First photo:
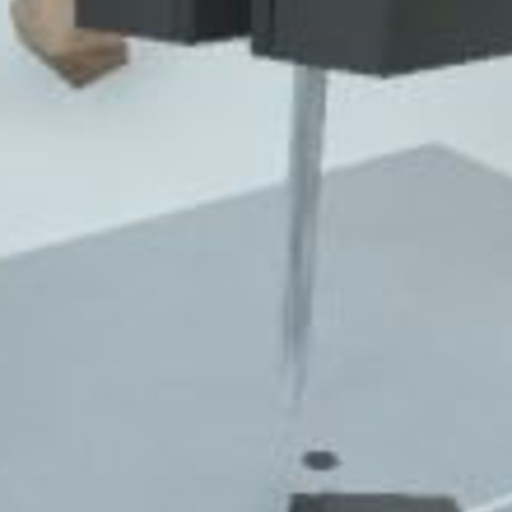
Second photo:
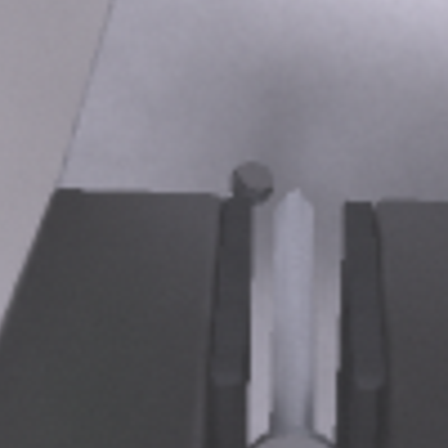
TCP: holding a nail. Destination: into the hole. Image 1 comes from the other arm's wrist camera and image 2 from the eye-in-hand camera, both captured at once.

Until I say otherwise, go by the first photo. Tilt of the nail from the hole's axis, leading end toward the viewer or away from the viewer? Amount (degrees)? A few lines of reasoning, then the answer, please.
If it were straight, the nail would be seen about 61° from end-on
It's seen about 71° from end-on
Its rear end leans 71 - 61 = 10° away from the viewer, so its leading end points toward the viewer
So: Toward, 10 degrees
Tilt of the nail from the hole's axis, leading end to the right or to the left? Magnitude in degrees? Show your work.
Leading end at (288, 418)
20 mm back along its center line: (305, 160)
If it were straight, that would be at (301, 174)
The difference has a component of 2.2 px to the right
At about 13.7 px/mm, that's 2.2 / 13.7 = 0.2 mm
Its rear end leans asin(0.2 / 20) = 1° that way, so its leading end points to the left
So: Left, 1 degree
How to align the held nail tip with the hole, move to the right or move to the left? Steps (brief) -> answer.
Leading end at (288, 418), hole at (320, 460)
Gap along the axis ≈ 2.6 mm
Pushed straight in, it lands at (286, 447)
Its miss has a component of 34.1 px to the left
Scale that way ≈ 12.76 px/mm
Offset = 34.1 / 12.76 = 2.7 mm
So: Right
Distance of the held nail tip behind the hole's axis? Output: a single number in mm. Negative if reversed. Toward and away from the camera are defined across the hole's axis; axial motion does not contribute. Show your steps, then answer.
The first photo: leading end at (288, 418), hole at (320, 460)
The second photo: leading end at (294, 193), hole at (251, 183)
Let g be the gap along the axis, d the offset away from the first photo's camera, and s the offset to the right in the first photo
s ≈ -2.7 mm
In the first photo it looks 3.1 mm out along the axis: 0.87 g + 0.5 d = 3.1
In the second photo it looks 2.8 mm across the axis (right is positive): 0.84 d - 0.54 s = 2.8
Solving: g = 2.6 mm, d = 1.6 mm
So: 1.6
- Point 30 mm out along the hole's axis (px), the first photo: (344, 84)
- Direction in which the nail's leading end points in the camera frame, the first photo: [-0.05, 0.91, 0.41]
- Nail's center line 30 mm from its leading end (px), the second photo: (293, 393)
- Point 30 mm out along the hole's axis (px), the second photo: (193, 300)
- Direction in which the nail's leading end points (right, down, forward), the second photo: [-0.07, -0.43, 0.90]
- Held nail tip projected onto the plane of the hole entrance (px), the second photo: (298, 184)
